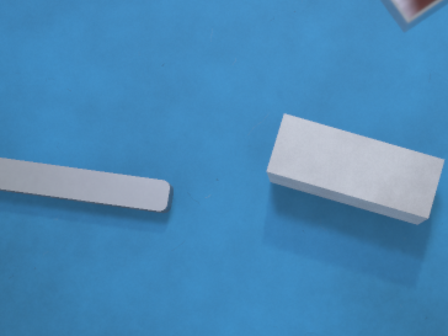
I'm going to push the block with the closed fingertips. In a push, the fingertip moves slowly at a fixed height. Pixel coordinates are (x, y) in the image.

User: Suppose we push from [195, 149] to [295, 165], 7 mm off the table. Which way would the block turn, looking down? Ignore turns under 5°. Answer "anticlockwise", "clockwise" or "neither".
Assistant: neither
